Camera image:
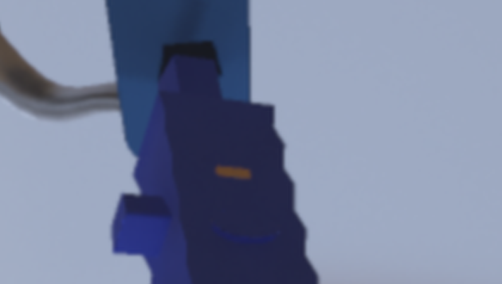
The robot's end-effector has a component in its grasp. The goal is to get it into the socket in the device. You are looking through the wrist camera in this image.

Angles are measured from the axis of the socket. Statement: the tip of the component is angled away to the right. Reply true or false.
false
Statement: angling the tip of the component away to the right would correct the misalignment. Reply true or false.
true
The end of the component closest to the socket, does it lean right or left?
It leans left.
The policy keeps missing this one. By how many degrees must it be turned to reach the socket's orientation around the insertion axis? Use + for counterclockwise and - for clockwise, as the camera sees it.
18°
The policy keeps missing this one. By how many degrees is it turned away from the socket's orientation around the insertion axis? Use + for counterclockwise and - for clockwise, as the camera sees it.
-18°
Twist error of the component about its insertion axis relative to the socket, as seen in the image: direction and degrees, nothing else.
clockwise 18°
